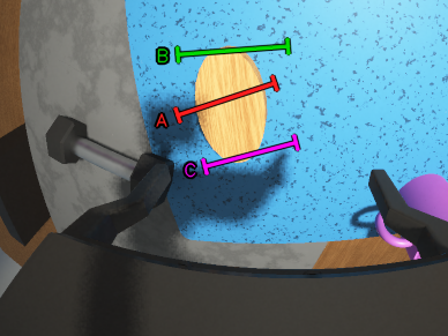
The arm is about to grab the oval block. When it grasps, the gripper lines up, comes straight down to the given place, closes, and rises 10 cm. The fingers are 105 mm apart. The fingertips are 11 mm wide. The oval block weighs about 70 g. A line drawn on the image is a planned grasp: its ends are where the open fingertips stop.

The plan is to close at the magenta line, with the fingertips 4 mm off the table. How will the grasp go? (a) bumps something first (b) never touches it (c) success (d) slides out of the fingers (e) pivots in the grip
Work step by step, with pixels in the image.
Open fingertips: (205, 166) and (295, 142)
Way in: clear.
The fingers overlap it by 17 mm from their tips.
They meet a corner or a slope.
That's too steep for friction to hold.
Answer: d
